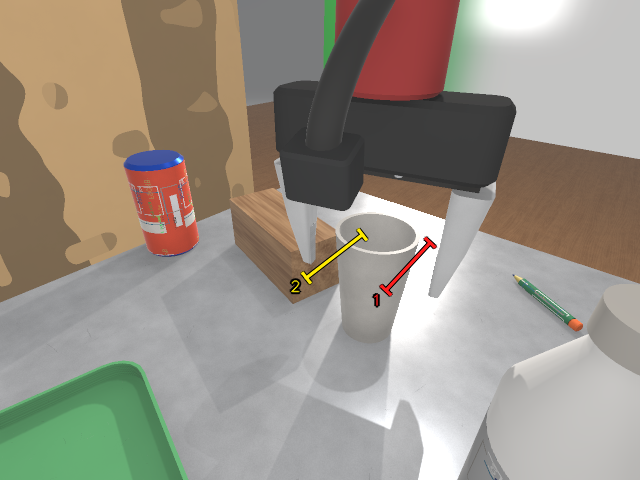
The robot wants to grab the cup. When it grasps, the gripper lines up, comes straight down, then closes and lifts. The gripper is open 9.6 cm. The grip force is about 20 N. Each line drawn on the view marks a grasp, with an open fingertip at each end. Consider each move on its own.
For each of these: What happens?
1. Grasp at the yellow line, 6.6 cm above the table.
A finger catches its edge, and pushes it aside.
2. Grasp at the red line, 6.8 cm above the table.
A finger hits the cup on the way in.
